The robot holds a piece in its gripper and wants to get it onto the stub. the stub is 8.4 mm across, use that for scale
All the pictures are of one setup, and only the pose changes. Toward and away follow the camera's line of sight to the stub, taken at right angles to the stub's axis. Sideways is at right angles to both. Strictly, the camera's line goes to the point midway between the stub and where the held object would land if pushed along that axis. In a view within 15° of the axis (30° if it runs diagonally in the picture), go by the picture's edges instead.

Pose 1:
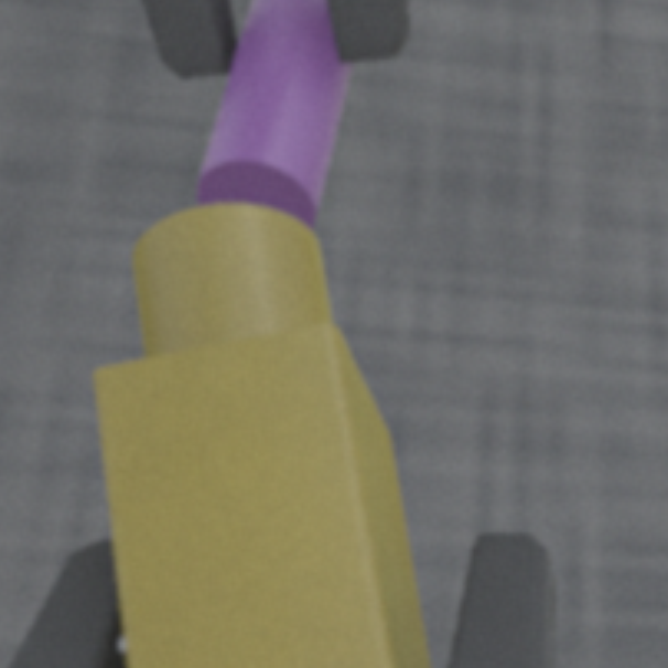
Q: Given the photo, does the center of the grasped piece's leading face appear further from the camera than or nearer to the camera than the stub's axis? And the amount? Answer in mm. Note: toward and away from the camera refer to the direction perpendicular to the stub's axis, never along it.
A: nearer, 2.1 mm
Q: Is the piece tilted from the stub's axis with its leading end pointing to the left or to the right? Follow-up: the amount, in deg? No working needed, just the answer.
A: left, 19°

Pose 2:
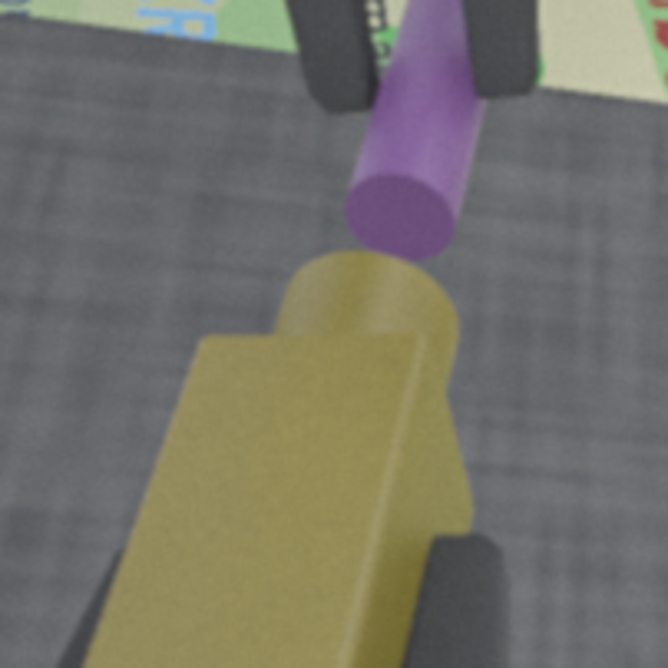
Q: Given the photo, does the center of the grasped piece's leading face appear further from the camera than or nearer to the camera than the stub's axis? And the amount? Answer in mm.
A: 0.0 mm
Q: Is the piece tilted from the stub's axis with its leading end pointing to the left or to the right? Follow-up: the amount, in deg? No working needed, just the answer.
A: 0°
